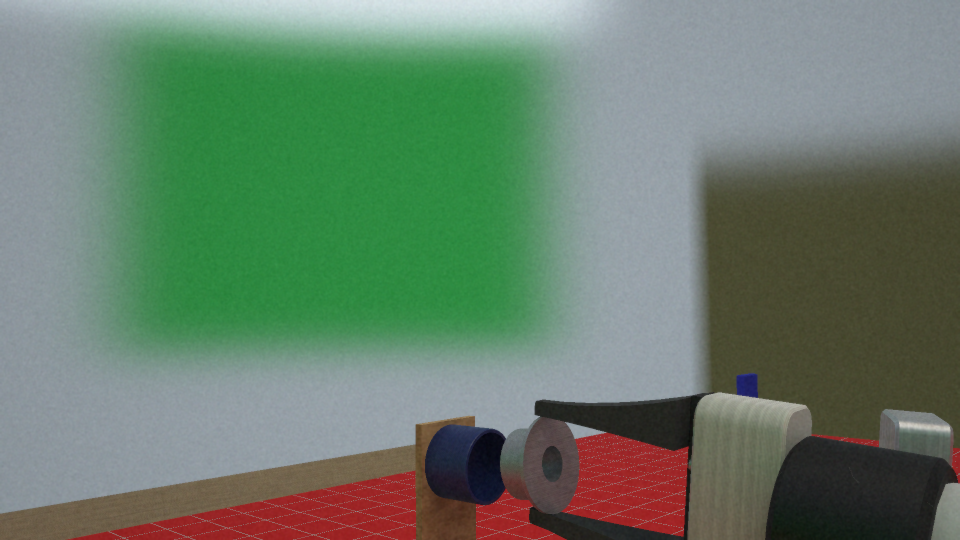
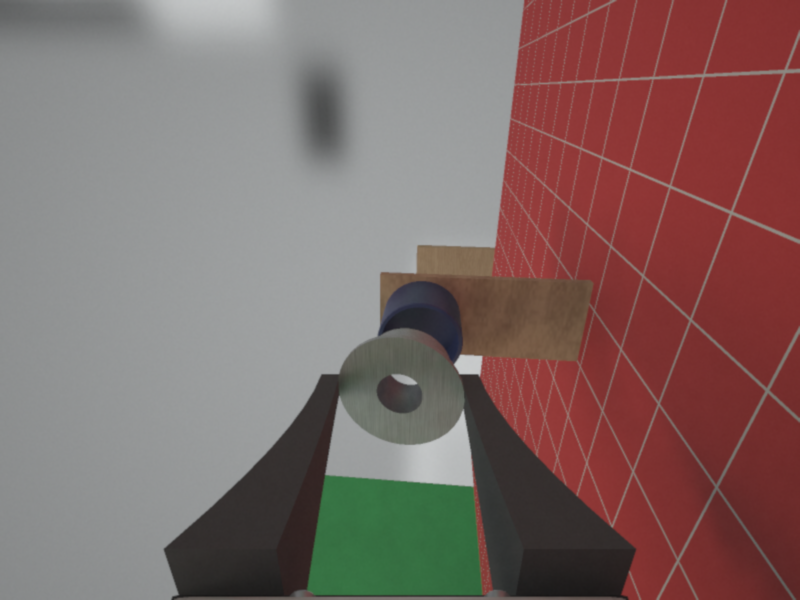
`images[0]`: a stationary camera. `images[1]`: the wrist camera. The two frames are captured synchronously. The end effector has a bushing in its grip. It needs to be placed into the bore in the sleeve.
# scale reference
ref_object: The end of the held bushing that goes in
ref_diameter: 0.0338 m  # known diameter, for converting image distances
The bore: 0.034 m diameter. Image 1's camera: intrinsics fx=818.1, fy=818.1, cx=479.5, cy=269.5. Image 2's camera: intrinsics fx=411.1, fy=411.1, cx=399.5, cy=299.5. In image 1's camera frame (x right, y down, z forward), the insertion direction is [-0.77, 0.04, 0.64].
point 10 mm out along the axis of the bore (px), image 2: (418, 354)
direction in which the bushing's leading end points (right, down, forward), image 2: [0.19, -0.39, 0.90]
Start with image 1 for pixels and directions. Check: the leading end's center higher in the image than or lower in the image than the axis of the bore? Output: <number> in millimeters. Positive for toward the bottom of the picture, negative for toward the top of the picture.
-3.6
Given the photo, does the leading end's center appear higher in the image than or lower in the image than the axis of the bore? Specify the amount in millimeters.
higher, 3.6 mm
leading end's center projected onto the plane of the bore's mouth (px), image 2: (411, 341)
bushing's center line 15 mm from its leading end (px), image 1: (547, 463)
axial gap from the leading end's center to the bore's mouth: 20.2 mm
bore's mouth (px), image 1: (489, 466)
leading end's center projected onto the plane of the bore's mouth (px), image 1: (489, 459)
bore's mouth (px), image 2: (419, 342)
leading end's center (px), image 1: (521, 463)
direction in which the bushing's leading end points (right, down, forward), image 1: [-0.76, 0.15, 0.63]
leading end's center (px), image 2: (408, 366)
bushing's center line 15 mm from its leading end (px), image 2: (401, 389)
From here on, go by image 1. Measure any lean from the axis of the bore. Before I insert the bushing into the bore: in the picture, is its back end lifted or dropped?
Lifted
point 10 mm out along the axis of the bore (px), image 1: (505, 469)
